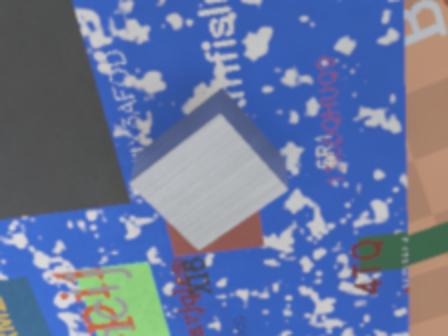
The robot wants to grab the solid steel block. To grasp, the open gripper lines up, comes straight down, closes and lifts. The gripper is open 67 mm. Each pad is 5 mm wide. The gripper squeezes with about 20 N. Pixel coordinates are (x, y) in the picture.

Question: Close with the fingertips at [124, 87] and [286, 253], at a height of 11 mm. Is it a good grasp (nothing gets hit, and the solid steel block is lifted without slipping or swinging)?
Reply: Yes.
